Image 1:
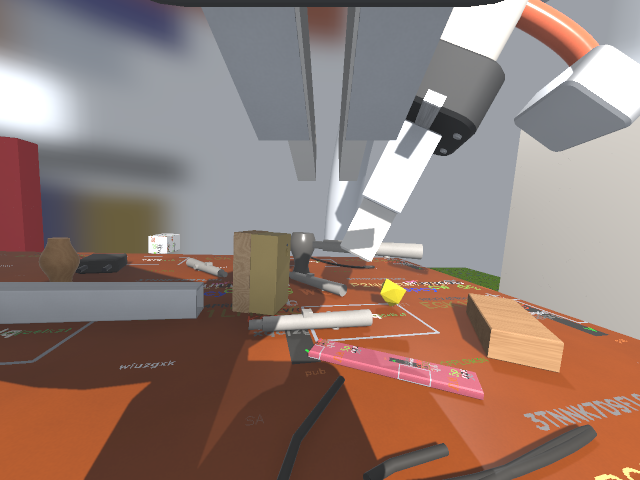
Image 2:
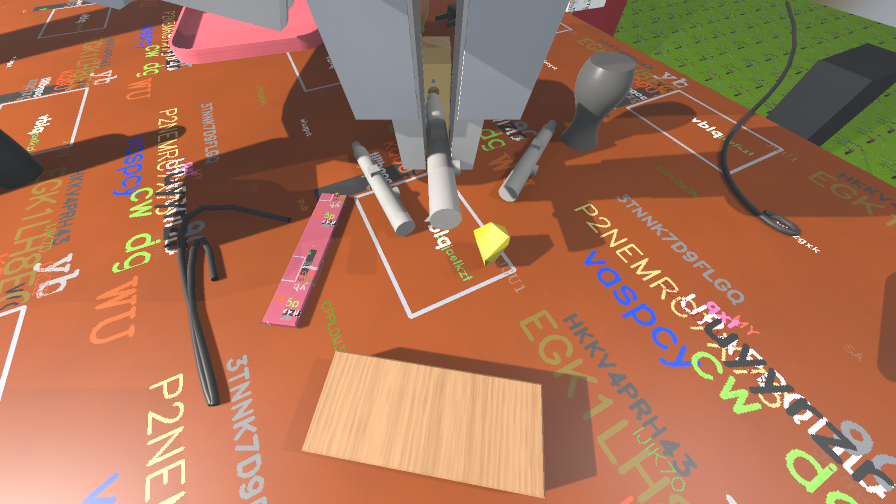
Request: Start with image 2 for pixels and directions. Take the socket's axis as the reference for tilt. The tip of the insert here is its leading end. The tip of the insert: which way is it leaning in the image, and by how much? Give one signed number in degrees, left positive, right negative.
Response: 2°

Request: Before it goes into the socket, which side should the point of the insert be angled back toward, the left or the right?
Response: It should be angled back toward the right.

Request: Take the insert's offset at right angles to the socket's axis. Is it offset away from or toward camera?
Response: Toward

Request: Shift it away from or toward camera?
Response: Away
